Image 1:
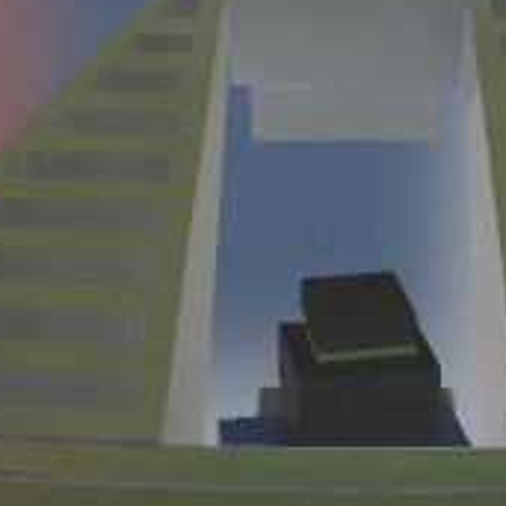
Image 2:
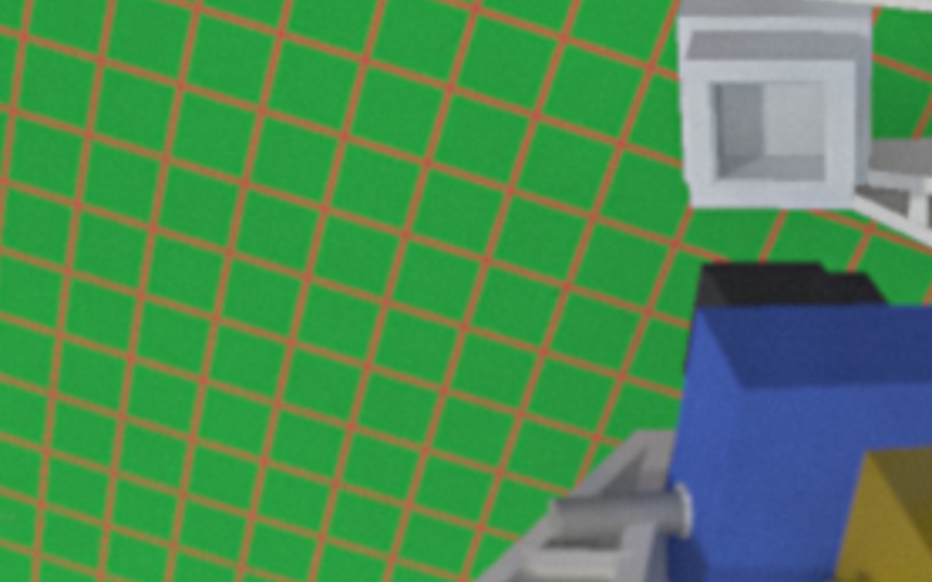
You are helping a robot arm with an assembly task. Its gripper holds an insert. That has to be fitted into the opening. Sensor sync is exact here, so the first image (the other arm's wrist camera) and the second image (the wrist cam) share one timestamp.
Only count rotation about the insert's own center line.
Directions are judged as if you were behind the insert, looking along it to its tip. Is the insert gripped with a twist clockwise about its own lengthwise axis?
yes
